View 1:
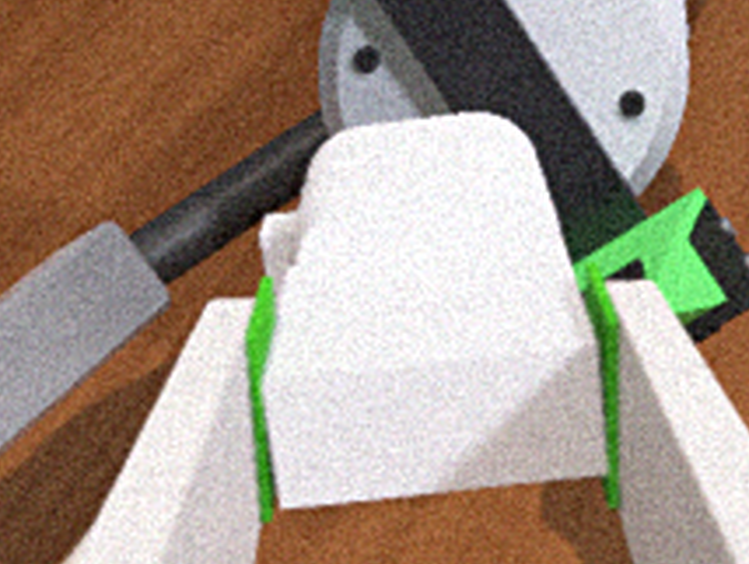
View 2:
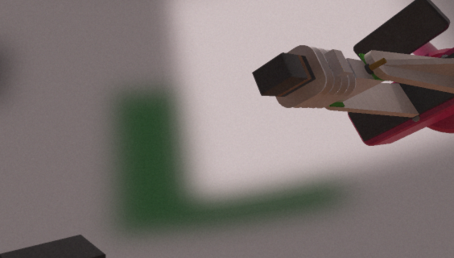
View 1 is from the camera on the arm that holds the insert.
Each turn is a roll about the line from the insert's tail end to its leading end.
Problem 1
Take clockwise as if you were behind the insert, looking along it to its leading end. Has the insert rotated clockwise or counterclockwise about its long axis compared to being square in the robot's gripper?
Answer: counterclockwise

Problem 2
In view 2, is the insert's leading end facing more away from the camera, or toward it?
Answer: toward

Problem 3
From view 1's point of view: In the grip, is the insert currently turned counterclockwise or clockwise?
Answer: counterclockwise
